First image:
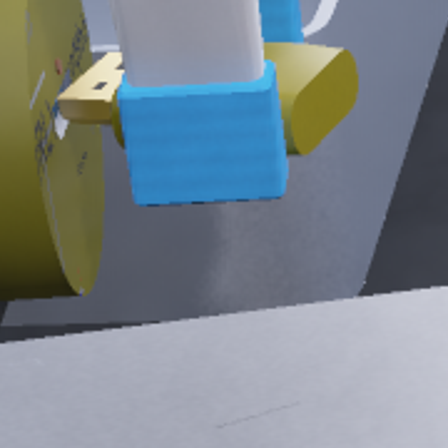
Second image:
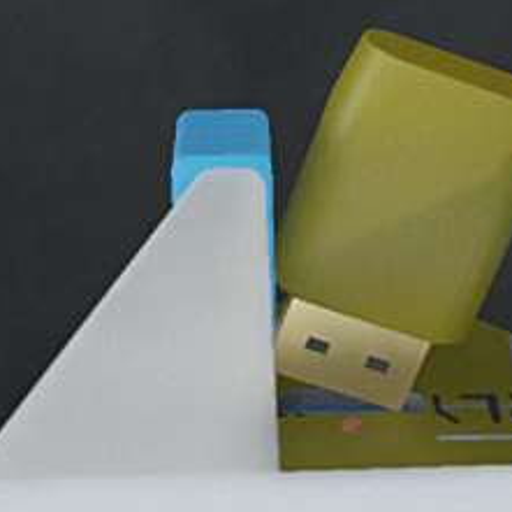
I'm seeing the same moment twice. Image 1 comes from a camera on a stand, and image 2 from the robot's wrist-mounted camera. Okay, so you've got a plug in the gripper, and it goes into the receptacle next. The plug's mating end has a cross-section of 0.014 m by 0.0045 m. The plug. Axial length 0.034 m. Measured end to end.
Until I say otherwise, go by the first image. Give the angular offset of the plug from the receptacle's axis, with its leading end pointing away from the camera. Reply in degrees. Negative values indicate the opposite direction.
+21

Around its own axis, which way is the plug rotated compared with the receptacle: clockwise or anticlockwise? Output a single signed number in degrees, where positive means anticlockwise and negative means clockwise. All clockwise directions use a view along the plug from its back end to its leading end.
+3

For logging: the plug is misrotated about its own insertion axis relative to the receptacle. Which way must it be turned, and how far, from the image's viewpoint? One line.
clockwise 3 degrees

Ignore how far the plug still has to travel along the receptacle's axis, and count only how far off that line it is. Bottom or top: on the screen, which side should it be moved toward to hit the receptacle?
bottom

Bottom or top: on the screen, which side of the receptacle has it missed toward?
top

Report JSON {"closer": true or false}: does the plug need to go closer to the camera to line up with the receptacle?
{"closer": true}

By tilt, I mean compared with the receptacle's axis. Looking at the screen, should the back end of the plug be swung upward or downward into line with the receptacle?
upward

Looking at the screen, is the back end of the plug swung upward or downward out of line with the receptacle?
downward

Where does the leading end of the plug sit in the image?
(85, 90)

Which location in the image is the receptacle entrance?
(63, 106)

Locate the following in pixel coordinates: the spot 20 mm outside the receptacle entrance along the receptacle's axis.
(220, 95)

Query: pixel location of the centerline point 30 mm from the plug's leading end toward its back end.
(296, 100)

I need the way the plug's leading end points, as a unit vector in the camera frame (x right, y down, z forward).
[-0.94, -0.10, 0.32]

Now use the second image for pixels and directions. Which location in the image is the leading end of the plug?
(330, 380)

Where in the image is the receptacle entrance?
(350, 400)

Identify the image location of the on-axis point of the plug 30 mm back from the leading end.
(446, 108)

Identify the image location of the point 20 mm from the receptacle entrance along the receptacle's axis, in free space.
(349, 210)

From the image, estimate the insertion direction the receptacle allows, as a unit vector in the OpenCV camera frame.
[0.02, 0.95, 0.30]

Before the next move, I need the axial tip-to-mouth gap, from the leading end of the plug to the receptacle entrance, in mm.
3 mm

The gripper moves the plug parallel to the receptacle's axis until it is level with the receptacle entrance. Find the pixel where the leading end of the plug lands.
(330, 405)

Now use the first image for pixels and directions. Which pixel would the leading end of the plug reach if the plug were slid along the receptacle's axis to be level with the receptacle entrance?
(64, 92)
